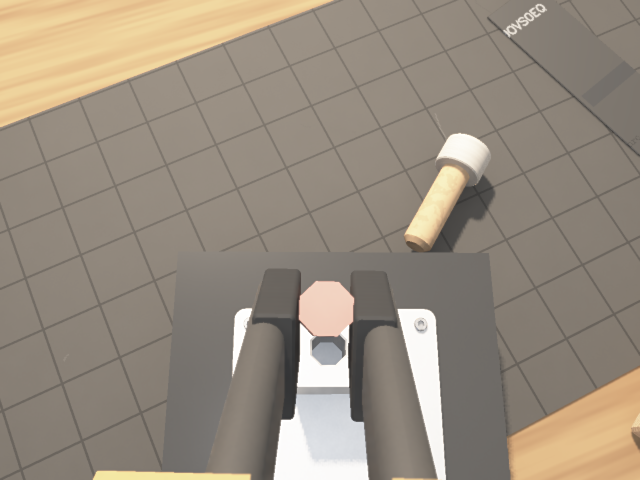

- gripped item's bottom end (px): (320, 316)
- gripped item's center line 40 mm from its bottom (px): (325, 309)
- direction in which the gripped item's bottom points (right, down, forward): [-0.02, 0.15, 0.99]
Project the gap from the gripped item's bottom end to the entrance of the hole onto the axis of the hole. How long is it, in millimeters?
Can't tell exactly from nearly end-on: probably 31 to 52 mm. A look from the side would help.
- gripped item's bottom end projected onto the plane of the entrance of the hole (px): (317, 342)
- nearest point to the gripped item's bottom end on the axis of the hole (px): (334, 322)
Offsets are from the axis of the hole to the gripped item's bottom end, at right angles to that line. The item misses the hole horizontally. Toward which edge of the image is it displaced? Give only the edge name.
left
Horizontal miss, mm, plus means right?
-3 mm
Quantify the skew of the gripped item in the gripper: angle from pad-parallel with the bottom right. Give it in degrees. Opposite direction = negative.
-2
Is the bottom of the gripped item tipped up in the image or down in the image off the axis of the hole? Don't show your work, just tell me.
up
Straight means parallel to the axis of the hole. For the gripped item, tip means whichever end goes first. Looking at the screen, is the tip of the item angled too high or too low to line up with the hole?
Too high
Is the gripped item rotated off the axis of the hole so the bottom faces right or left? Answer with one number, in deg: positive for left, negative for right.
0
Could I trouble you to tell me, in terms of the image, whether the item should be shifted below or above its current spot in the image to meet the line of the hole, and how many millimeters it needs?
Below, 1 mm
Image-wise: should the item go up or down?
Down
